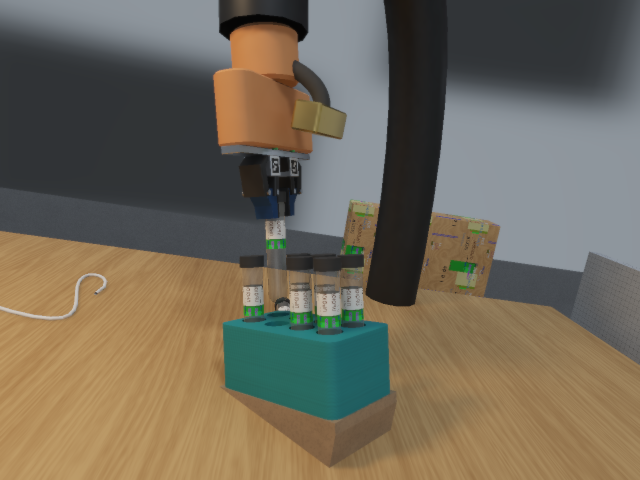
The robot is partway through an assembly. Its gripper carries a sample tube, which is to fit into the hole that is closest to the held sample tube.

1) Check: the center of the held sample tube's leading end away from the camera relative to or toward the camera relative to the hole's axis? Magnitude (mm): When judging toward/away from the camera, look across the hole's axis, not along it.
Hard to tell from this view: probably between 12.0 mm toward and 8.0 mm away. I'd look again from closer, or from another side.
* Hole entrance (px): (278, 314)
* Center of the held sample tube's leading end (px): (278, 303)
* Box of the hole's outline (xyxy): [266, 312, 289, 316]
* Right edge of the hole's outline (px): (289, 314)
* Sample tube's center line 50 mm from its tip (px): (276, 246)
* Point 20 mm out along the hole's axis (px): (277, 292)
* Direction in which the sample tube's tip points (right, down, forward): [0.04, 1.00, 0.03]
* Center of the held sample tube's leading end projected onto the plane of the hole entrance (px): (278, 315)
